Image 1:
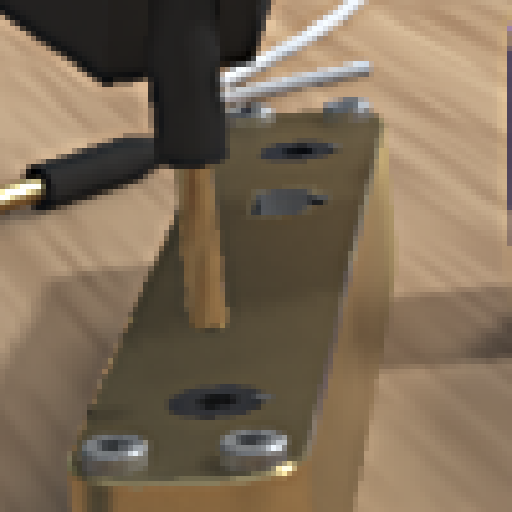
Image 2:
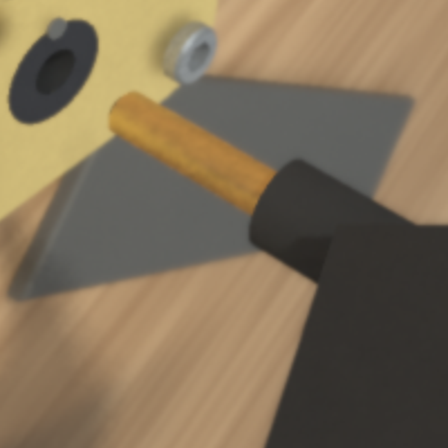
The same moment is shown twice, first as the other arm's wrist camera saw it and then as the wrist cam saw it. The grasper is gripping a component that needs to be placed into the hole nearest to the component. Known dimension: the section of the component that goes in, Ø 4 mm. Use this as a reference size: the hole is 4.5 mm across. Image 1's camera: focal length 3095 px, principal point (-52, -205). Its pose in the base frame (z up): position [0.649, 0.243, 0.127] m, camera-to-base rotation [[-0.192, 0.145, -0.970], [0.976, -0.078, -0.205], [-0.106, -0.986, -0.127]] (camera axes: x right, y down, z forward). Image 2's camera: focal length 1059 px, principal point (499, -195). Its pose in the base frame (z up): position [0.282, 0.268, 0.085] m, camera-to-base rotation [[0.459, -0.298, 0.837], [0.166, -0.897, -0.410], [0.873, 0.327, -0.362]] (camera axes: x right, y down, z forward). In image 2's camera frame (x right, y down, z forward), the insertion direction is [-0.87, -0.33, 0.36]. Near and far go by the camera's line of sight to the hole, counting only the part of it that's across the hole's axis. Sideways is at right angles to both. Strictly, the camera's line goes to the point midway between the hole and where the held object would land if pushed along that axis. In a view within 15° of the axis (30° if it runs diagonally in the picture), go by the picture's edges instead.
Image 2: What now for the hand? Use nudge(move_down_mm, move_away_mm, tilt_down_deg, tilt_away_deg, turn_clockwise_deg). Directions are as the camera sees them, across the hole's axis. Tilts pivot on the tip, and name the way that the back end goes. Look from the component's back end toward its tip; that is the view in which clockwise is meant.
nudge(0.0, 0.0, 0, 0, 0)
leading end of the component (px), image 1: (209, 326)
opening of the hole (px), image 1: (216, 401)
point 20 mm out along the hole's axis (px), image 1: (198, 216)
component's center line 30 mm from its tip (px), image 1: (181, 45)
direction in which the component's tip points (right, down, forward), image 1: [0.11, 0.99, 0.12]
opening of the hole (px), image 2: (55, 71)
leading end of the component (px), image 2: (120, 108)
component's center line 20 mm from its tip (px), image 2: (297, 213)
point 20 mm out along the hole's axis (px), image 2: (221, 168)
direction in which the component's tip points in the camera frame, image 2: [-0.87, -0.33, 0.36]
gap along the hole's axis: 8.2 mm
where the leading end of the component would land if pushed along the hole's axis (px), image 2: (55, 71)
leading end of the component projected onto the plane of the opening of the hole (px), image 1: (216, 401)
